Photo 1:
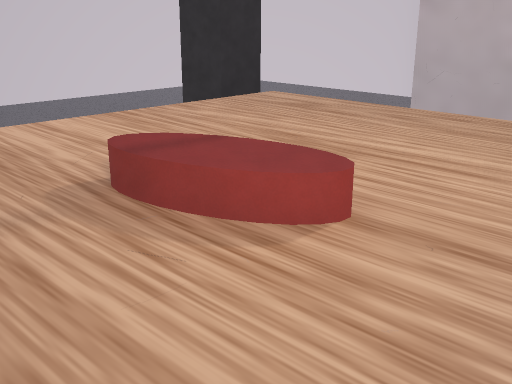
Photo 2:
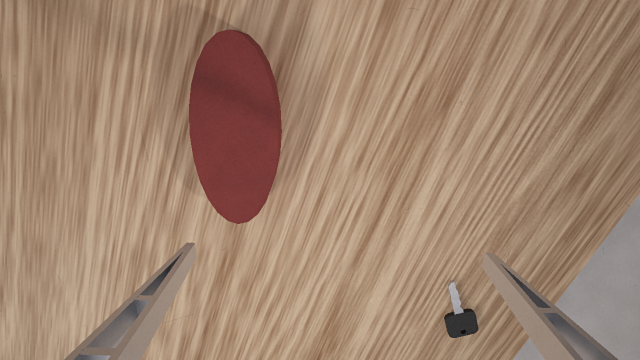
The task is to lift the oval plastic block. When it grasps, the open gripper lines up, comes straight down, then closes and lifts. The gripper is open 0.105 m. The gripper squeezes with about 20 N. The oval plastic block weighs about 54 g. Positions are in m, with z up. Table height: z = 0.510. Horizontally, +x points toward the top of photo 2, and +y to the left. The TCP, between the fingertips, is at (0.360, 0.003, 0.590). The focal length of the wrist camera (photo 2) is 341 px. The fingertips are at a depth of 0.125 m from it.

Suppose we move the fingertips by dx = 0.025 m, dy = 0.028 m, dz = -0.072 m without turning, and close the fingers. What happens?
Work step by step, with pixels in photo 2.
Open fingertips: (182, 133) and (379, 140)
Their height above the table: 0.008 m
Way in: clear.
The fingers overlap it by 0.009 m from their tips.
Width at the pads: 0.044 m
Once gripped, the pads press on it head-on.
Weight: about 54 g
Center of mass: (237, 133), 0.002 m horizontally from the middle of where it's gripped
The pads can hold that.
Answer: It's held firmly, and lifts cleanly.
